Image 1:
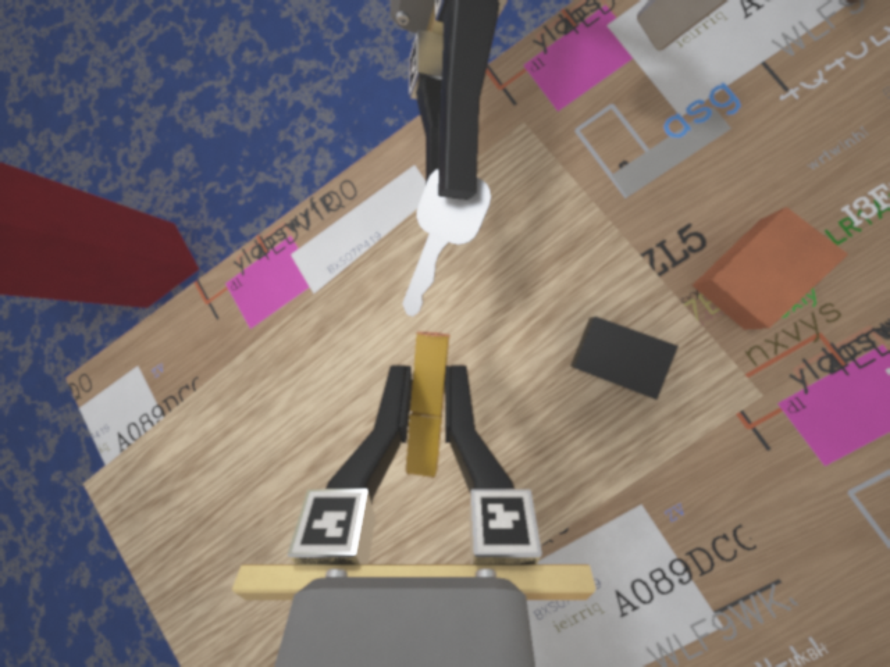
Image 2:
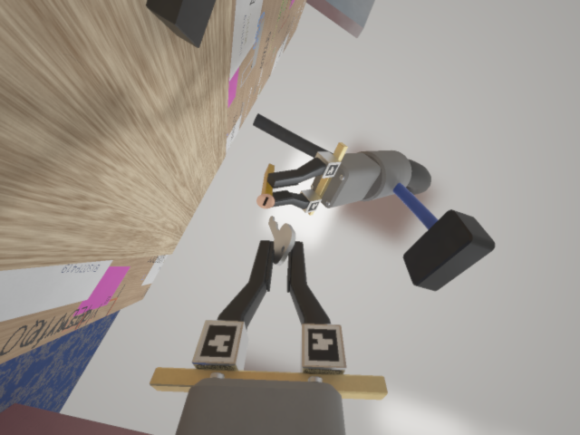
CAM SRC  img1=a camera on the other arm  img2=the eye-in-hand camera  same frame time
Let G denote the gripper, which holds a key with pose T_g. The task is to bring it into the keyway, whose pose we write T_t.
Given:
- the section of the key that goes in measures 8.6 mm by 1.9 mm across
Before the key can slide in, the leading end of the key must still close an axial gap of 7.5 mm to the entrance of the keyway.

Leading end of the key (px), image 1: [410, 315]
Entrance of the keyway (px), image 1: [433, 334]
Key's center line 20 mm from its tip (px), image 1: [429, 267]
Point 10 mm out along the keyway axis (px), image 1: [435, 309]
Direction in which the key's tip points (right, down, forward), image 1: [-0.38, 0.90, 0.21]
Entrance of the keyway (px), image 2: [265, 201]
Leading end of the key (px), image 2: [270, 217]
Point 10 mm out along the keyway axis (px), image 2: [264, 208]
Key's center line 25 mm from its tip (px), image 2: [276, 231]
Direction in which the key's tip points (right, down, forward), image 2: [-0.26, -0.35, 0.90]
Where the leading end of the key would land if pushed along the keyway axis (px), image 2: [271, 212]
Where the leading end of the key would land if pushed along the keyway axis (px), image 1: [408, 333]
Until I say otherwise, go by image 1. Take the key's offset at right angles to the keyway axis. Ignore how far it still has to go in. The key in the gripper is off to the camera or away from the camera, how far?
To the camera, 7 mm.
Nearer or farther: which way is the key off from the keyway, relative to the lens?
Nearer
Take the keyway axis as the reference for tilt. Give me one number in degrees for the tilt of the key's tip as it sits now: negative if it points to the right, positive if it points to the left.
+17°
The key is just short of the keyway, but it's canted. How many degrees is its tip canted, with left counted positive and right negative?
+17°
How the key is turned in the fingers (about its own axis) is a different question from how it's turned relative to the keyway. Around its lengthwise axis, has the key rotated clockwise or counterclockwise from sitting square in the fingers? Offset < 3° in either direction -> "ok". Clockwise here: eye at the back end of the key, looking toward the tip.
Clockwise
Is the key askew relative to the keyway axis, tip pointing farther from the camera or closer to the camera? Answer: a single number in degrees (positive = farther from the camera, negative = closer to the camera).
10
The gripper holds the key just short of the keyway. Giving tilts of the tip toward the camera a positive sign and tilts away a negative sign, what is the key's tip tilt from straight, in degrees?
-10°
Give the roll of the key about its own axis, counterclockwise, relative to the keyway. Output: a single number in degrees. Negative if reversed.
-6
